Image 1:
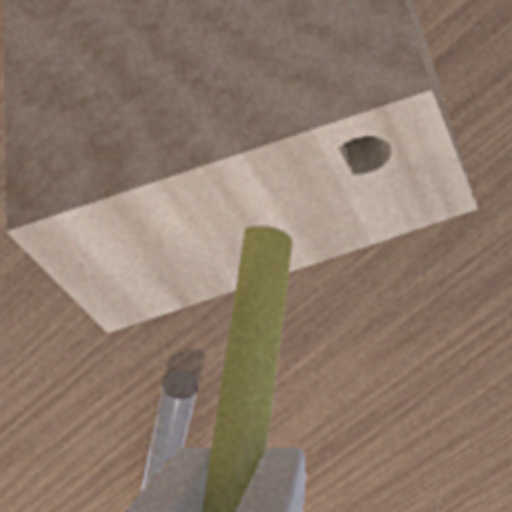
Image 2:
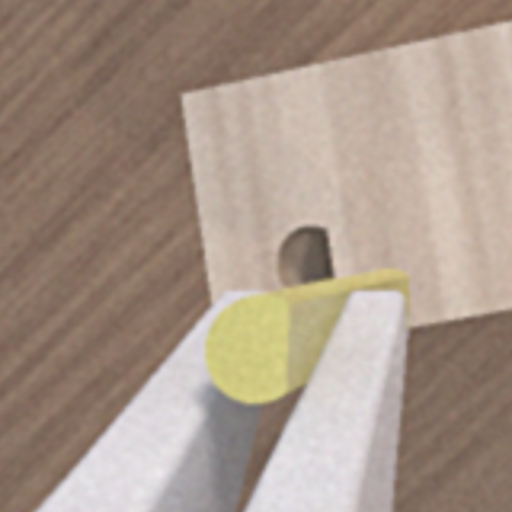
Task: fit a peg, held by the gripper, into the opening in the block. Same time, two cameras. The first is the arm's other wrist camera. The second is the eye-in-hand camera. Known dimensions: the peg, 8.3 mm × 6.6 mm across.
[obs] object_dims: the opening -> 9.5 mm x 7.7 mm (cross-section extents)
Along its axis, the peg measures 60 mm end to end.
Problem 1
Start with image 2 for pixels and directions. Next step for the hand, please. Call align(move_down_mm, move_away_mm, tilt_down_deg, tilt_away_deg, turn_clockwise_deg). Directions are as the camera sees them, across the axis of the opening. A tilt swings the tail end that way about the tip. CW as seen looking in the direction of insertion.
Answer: align(-7.0, 16.0, 0, 16, -11)
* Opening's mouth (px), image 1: [362, 155]
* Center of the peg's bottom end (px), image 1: [264, 240]
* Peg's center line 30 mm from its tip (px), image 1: [237, 430]
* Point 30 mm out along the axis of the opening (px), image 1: [400, 309]
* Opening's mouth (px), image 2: [310, 263]
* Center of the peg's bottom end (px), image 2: [388, 306]
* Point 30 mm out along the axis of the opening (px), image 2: [177, 293]
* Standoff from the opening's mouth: 14.6 mm
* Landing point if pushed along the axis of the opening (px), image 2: [440, 290]
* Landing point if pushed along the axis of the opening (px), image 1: [252, 166]
